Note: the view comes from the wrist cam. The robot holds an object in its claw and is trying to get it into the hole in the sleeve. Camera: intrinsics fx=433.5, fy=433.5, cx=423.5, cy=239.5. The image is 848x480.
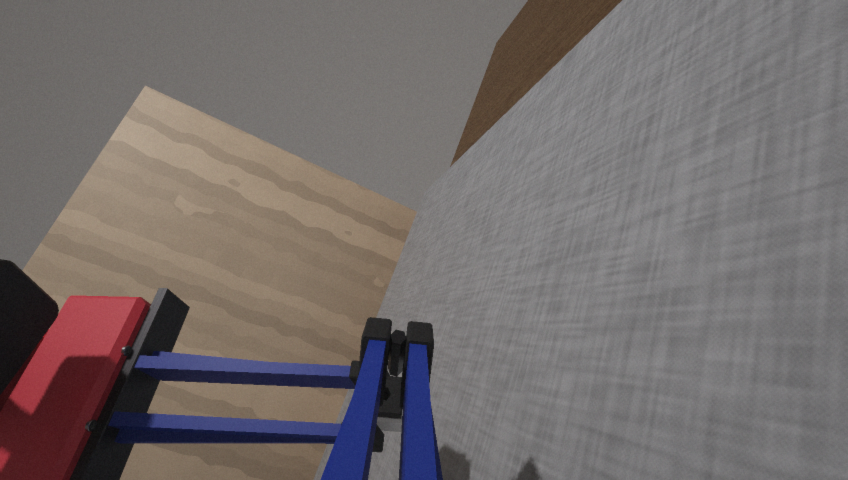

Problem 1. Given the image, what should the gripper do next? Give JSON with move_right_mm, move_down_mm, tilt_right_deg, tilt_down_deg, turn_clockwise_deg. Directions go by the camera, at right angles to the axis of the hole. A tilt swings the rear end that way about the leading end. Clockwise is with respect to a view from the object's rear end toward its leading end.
{"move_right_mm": -3.8, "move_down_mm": 0.7, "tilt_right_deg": 0, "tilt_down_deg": 0, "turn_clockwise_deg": -9}
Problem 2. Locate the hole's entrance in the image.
(383, 393)
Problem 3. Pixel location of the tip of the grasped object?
(395, 369)
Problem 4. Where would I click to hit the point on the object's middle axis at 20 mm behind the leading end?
(397, 350)
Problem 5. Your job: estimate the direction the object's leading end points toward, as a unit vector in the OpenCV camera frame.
[-0.08, 0.56, 0.82]
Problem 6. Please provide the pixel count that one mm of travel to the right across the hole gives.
2.4
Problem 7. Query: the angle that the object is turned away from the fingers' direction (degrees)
44
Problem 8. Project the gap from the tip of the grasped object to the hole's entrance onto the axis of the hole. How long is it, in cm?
Unclear from nearly end-on: probably 2.6 to 4.6 cm. A side view would help.
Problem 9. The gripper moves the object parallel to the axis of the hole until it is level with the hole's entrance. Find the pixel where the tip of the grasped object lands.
(393, 392)
